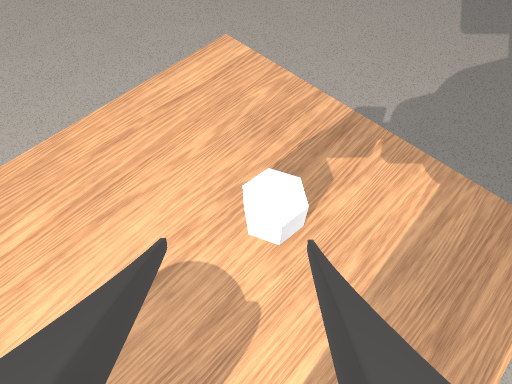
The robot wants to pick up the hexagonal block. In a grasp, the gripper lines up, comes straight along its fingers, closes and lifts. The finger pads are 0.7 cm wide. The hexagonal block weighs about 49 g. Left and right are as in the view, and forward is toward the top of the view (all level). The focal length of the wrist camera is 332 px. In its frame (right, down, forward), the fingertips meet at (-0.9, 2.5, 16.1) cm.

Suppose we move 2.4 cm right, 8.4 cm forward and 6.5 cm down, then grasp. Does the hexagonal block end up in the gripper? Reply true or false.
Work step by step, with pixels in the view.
Open fingertips: (231, 177) and (318, 178)
Their height above the table: 2.5 cm
Way in: clear.
The fingers overlap it by 1.4 cm from their tips.
Width at the pads: 4.5 cm
Once gripped, the pads press on it about 10° from head-on.
Weight: about 49 g
Center of mass: (274, 206)
The pads can hold that.
Answer: true
